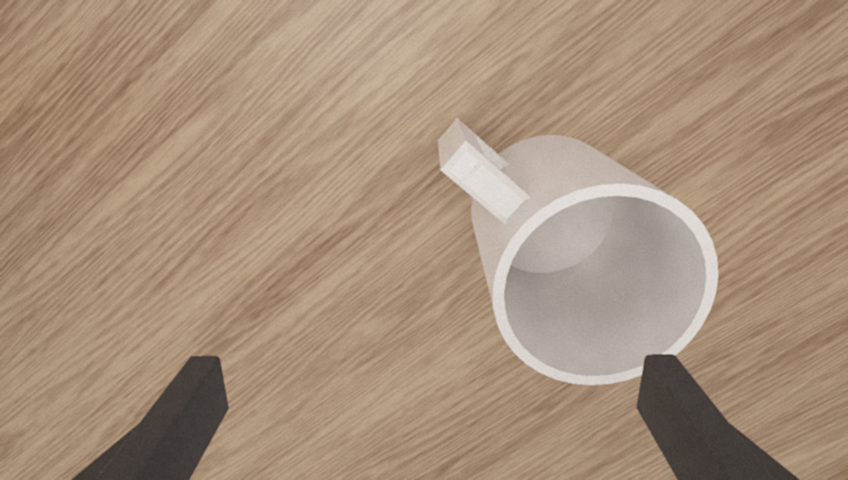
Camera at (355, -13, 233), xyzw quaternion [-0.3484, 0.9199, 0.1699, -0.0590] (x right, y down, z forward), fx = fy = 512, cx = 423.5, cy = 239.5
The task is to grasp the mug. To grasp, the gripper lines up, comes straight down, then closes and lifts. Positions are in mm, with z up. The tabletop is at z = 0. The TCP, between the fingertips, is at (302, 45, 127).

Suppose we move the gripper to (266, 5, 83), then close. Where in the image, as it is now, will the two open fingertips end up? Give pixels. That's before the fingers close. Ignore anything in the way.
(438, 285) and (757, 283)

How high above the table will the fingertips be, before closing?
83 mm

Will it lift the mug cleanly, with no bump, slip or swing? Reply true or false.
true

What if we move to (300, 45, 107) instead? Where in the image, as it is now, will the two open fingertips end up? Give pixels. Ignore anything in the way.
(257, 344) and (617, 342)

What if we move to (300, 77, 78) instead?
(232, 357) and (521, 356)
